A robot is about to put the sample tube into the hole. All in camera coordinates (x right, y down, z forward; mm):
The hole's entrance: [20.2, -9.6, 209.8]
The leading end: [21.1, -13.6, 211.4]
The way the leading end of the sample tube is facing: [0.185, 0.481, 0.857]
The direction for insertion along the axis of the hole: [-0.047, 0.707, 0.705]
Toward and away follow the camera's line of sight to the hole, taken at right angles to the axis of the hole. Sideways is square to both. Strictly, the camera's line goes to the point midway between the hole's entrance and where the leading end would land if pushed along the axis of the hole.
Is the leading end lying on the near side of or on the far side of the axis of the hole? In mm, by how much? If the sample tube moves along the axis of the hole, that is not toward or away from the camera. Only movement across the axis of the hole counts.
4.0 mm to the far side

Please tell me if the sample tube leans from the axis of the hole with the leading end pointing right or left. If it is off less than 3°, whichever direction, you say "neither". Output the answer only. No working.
Right

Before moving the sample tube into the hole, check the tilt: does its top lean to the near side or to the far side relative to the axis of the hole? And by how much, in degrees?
18° to the near side
